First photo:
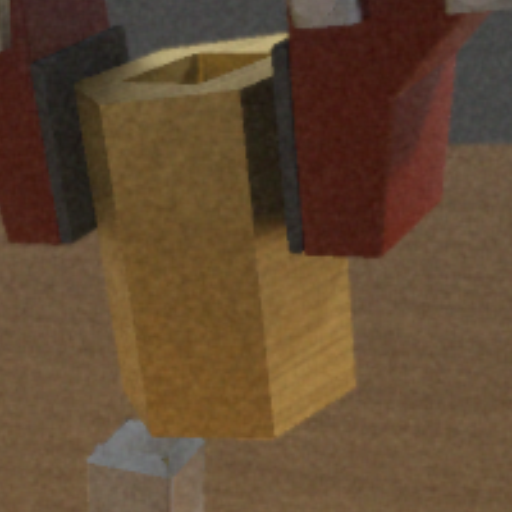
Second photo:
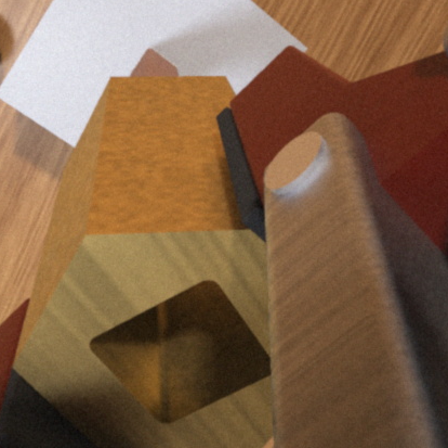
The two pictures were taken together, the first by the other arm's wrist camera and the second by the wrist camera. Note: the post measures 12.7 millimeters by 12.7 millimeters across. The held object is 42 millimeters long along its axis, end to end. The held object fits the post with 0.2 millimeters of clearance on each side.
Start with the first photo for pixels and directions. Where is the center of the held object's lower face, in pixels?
[234, 390]

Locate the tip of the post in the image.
[146, 437]

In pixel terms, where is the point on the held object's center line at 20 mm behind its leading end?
[218, 246]

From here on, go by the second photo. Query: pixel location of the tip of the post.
[154, 222]

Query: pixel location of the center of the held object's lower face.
[171, 166]

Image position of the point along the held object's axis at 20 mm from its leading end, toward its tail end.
[176, 236]

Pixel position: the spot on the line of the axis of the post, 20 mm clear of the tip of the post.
[154, 276]

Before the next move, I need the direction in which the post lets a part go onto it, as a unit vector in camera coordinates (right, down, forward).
[-0.13, -0.42, 0.90]

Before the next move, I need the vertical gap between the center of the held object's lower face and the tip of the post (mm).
7

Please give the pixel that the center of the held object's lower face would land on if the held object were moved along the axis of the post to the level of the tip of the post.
[170, 154]

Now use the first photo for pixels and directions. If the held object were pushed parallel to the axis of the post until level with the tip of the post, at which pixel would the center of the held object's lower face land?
[233, 437]

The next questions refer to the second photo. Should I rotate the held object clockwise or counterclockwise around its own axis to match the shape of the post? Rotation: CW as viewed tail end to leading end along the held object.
counterclockwise

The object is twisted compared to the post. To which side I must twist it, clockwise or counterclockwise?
Counterclockwise

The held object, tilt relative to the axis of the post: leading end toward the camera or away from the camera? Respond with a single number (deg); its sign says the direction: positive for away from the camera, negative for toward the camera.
-8

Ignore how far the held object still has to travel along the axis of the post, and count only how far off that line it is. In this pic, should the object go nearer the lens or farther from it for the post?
Farther

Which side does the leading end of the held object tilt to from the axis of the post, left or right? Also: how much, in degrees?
0 degrees

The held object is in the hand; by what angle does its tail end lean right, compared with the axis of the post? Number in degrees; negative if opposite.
0
